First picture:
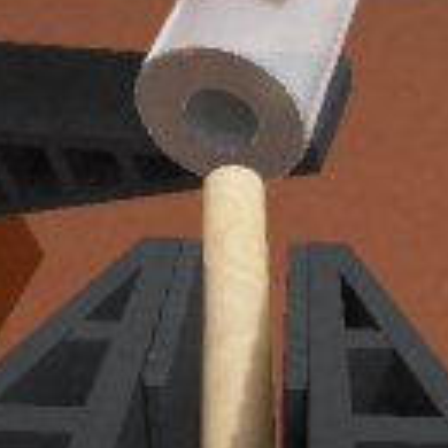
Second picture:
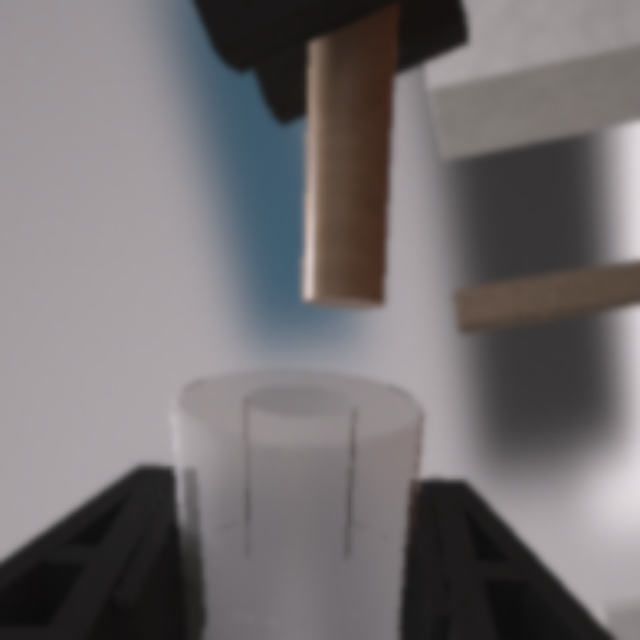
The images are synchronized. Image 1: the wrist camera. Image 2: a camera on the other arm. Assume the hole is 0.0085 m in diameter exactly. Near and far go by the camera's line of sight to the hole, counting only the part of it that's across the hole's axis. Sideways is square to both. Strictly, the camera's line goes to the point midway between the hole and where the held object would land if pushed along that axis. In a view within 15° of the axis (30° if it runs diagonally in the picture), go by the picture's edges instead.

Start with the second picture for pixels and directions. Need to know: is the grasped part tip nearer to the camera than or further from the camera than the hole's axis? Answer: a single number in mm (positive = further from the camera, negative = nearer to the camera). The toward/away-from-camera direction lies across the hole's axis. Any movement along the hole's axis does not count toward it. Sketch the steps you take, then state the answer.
The second picture: leading end at (344, 303), hole at (300, 400)
The first picture: leading end at (233, 189), hole at (220, 121)
Let g be the gap along the axis, d the offset away from the second picture's camera, and s the offset to the right in the second picture
s ≈ 3.1 mm
In the second picture it looks 7.3 mm out along the axis: 0.96 g + 0.29 d - 0.01 s = 7.3
In the first picture it looks 4.0 mm across the axis (right is positive): 0.84 d + 0.54 s = 4.0
Solving: g = 6.8 mm, d = 2.8 mm
Answer: 2.8
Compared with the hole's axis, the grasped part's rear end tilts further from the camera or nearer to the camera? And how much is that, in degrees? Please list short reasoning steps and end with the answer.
If it were straight, the grasped part would be seen about 80° from end-on
It's seen about 97° from end-on
Its rear end leans 97 - 80 = 17° further from the camera, so its leading end points nearer to the camera
Answer: 17° further
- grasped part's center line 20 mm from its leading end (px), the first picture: (236, 342)
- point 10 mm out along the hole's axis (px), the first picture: (191, 187)
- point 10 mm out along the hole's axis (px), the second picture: (302, 261)
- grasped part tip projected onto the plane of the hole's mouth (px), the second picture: (340, 392)
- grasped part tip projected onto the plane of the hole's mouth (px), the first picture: (251, 145)
